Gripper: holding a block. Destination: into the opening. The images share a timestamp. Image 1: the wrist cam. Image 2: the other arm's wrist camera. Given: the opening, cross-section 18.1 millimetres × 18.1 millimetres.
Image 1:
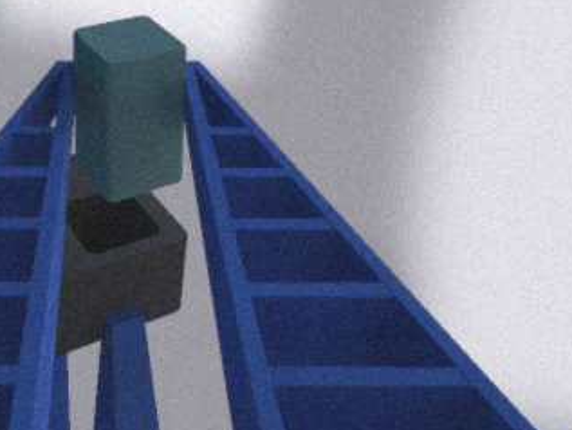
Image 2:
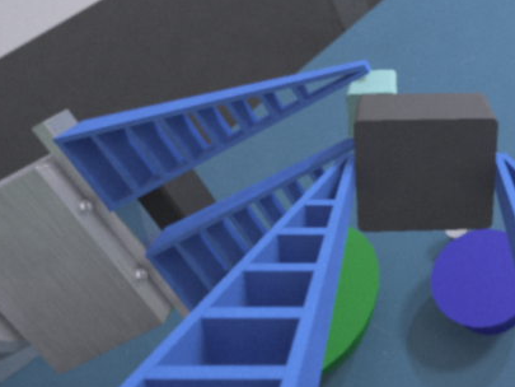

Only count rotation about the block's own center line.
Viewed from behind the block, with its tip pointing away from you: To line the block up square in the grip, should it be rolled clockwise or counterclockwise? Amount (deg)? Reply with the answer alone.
clockwise, 26 deg
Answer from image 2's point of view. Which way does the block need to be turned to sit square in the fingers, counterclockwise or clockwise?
counterclockwise
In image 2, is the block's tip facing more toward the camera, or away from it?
toward
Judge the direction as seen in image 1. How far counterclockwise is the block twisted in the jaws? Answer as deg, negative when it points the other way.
26
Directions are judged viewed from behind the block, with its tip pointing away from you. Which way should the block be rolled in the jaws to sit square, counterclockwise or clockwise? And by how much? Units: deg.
clockwise, 26 deg
